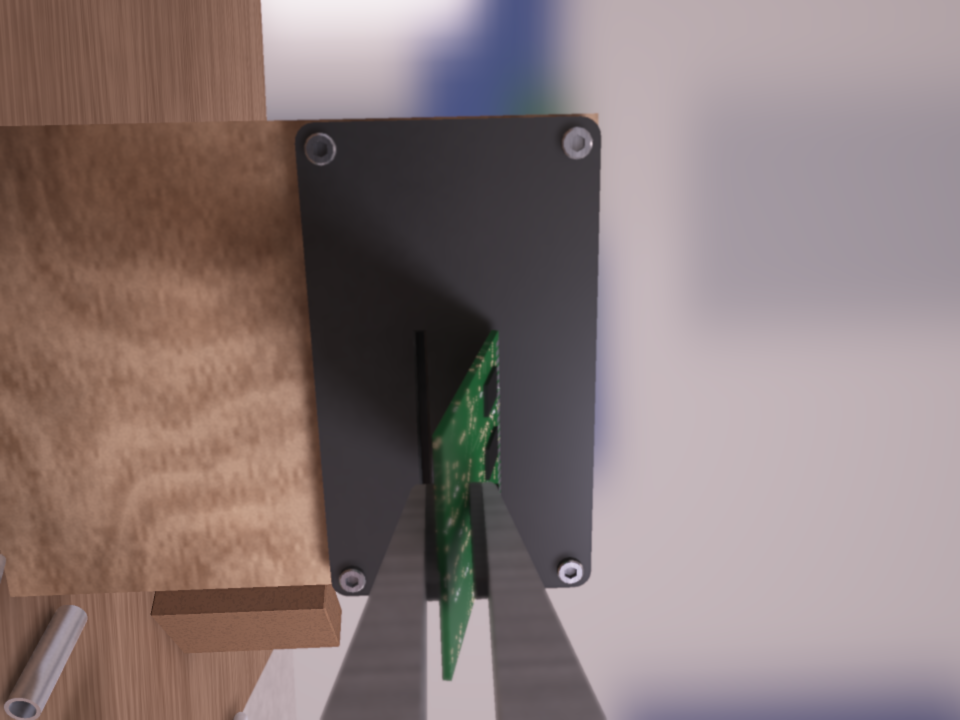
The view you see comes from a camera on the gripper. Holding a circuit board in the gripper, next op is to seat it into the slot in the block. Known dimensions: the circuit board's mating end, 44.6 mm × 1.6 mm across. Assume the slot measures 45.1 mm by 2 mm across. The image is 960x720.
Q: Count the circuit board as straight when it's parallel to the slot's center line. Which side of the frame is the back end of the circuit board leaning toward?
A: Left

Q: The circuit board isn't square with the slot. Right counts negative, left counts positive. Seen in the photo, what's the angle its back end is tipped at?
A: 12°

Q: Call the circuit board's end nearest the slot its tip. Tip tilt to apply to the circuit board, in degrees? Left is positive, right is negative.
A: +12°

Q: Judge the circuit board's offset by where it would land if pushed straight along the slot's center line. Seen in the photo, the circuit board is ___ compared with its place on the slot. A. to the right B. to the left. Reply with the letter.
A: A

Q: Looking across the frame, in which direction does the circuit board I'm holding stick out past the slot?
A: To the right.
